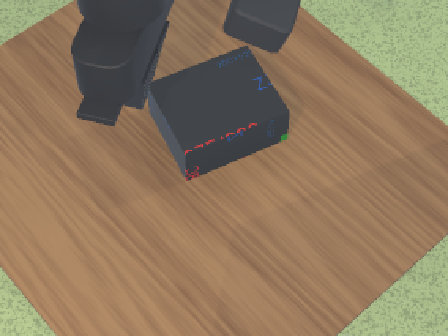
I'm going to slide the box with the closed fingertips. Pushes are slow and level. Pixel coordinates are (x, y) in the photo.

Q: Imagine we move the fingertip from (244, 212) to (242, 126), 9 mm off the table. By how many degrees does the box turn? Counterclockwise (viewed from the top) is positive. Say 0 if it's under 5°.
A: 23
